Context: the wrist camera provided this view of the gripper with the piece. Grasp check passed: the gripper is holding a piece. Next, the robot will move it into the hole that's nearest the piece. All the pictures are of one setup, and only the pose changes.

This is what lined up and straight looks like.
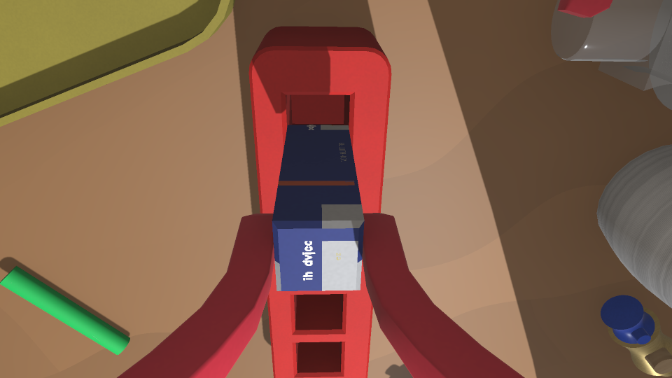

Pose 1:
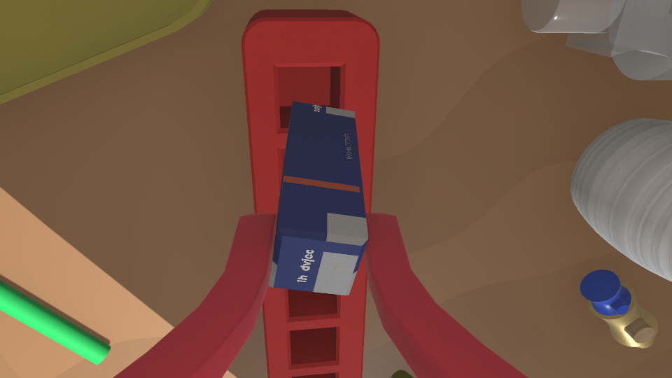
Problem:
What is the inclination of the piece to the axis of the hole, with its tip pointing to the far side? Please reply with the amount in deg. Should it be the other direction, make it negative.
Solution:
-11.0
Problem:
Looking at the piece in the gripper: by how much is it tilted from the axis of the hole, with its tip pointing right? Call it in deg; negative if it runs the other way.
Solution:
9.0
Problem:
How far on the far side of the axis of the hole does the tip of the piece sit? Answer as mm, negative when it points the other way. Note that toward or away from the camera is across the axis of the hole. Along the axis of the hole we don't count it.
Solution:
2.1
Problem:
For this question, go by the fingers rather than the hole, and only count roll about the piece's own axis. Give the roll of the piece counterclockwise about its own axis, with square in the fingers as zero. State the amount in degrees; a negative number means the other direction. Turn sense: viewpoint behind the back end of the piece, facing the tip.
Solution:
-10.0
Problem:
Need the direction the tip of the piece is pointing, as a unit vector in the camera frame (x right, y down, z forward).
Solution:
[-0.02, -0.64, 0.77]
